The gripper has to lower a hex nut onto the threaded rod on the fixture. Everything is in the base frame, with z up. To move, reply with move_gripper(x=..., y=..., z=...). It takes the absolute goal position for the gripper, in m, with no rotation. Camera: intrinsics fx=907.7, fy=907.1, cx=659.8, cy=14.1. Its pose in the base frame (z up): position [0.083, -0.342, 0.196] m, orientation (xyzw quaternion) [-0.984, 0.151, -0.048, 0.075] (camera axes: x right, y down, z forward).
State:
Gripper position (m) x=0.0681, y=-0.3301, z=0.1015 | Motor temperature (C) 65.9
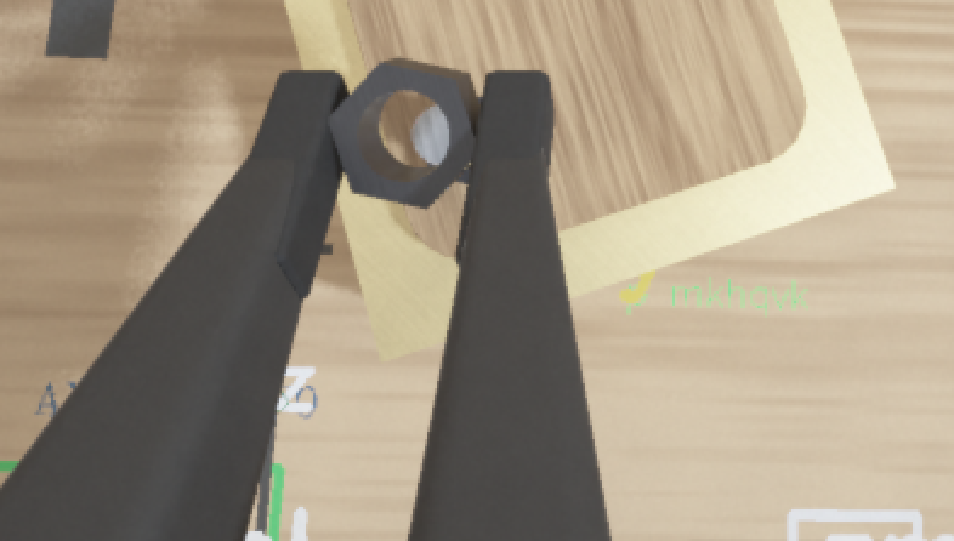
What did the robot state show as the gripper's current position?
x=0.0681, y=-0.3301, z=0.1015
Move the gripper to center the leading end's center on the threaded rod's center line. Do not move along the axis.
move_gripper(x=0.0670, y=-0.3300, z=0.1015)
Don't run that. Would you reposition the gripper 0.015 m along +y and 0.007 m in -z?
move_gripper(x=0.0681, y=-0.3151, z=0.0945)
